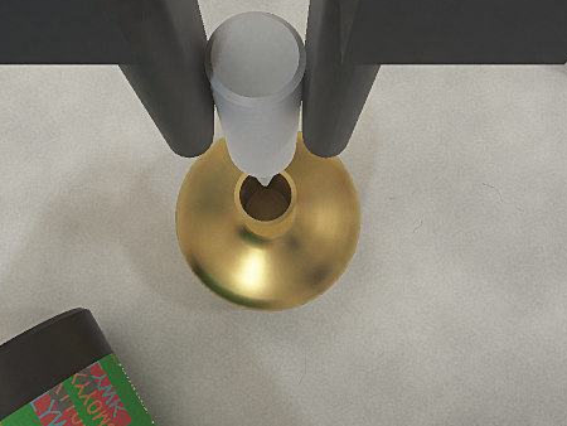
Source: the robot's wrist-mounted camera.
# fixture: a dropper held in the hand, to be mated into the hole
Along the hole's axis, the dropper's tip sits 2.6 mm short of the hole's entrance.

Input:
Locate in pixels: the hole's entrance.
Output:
(265, 194)
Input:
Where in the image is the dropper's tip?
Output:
(265, 182)
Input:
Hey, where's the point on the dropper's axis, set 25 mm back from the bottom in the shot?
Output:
(263, 161)
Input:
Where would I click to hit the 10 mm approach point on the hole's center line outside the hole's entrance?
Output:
(264, 190)
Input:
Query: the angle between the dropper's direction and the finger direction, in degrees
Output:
0
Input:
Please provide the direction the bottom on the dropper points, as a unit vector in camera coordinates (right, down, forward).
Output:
[0.00, 0.26, 0.97]
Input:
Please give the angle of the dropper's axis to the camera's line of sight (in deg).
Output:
11
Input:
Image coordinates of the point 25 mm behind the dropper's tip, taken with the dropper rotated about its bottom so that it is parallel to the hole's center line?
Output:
(263, 166)
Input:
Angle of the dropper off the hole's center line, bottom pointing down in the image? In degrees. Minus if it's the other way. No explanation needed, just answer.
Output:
3
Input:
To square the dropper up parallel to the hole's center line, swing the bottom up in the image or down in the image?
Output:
Up
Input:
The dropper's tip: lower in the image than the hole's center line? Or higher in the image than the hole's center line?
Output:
Higher
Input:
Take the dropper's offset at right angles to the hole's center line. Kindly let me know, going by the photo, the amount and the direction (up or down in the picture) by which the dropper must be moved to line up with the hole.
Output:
Down, 3.1 mm
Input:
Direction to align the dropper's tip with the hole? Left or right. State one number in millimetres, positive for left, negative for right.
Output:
-0.1
